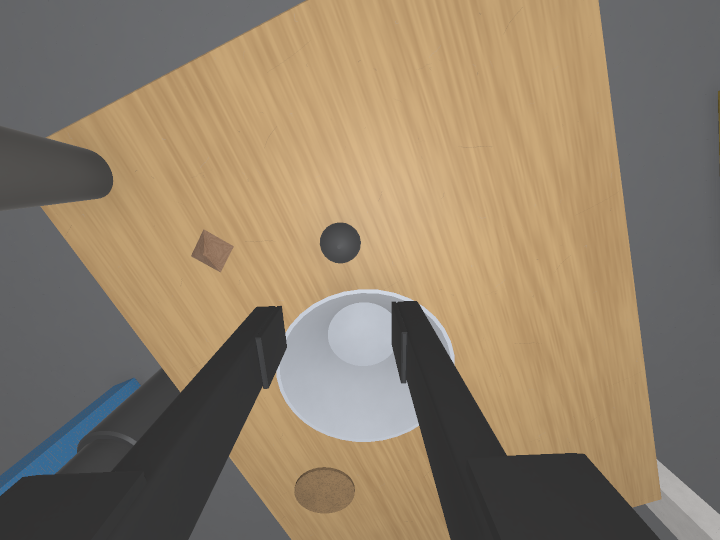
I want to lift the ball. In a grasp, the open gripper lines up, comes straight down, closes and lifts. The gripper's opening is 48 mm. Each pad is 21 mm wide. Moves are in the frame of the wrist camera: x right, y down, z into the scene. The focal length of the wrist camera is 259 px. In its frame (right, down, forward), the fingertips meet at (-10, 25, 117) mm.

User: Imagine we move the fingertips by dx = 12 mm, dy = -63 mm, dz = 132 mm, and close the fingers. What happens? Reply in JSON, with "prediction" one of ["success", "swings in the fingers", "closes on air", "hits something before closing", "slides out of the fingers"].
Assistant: {"prediction": "hits something before closing"}

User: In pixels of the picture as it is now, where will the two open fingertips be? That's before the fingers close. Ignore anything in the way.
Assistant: (336, 230) and (386, 229)

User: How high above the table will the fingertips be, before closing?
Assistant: 28 mm

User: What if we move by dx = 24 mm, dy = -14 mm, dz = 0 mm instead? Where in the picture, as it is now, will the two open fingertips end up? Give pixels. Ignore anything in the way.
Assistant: (337, 296) and (444, 292)

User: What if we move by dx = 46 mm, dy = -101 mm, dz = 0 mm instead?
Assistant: (387, 102) and (493, 99)

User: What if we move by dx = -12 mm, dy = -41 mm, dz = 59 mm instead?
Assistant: (292, 247) and (362, 245)

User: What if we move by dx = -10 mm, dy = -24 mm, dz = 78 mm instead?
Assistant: (301, 271) and (365, 269)

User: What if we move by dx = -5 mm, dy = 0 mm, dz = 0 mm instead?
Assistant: (273, 326) and (380, 322)

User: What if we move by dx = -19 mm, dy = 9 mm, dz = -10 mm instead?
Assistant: (232, 354) and (348, 349)

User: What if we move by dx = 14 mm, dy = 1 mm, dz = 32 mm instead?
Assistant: (325, 317) and (409, 313)

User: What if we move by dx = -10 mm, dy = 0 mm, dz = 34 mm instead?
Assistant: (284, 313) and (367, 310)
